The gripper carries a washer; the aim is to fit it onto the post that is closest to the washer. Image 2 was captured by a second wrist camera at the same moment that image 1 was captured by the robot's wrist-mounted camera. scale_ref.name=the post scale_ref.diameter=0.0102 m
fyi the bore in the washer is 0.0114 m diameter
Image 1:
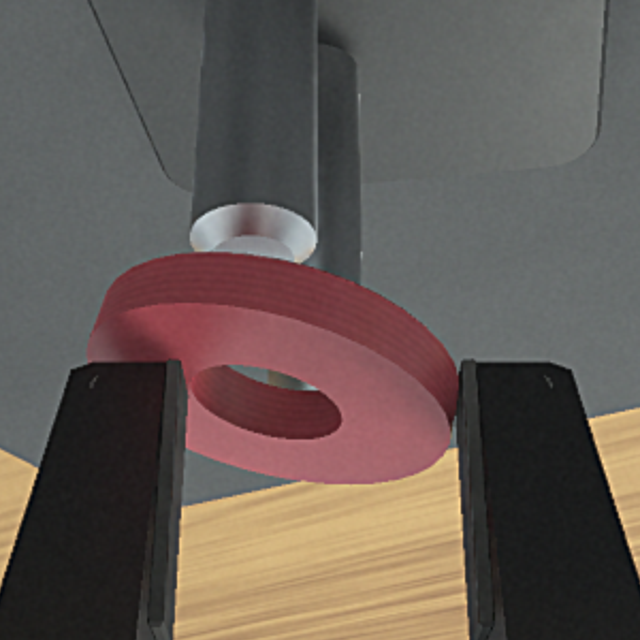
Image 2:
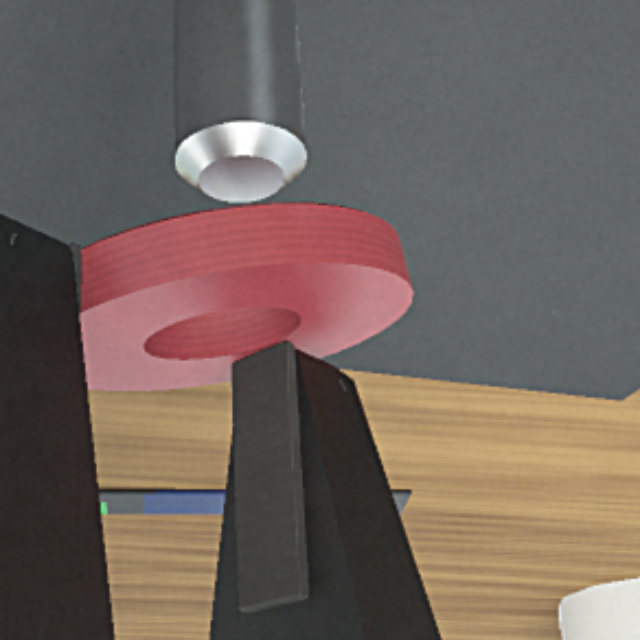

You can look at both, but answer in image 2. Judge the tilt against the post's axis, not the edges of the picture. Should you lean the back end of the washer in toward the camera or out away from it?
toward
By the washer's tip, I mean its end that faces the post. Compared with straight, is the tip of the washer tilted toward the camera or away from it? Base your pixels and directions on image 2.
The tip is tilted 9.5° toward the camera.
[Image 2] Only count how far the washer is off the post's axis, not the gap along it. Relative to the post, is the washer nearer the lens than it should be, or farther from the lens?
Nearer
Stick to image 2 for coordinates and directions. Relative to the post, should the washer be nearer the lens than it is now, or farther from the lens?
Farther
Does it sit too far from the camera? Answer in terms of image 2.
No.
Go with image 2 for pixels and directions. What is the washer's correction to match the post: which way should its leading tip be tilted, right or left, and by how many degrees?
Right, 8.6 degrees
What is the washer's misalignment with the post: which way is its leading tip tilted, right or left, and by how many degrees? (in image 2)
Left, 8.6 degrees
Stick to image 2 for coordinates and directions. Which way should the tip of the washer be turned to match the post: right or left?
Right
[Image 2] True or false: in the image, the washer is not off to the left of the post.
False
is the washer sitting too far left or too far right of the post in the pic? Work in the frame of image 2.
too far left
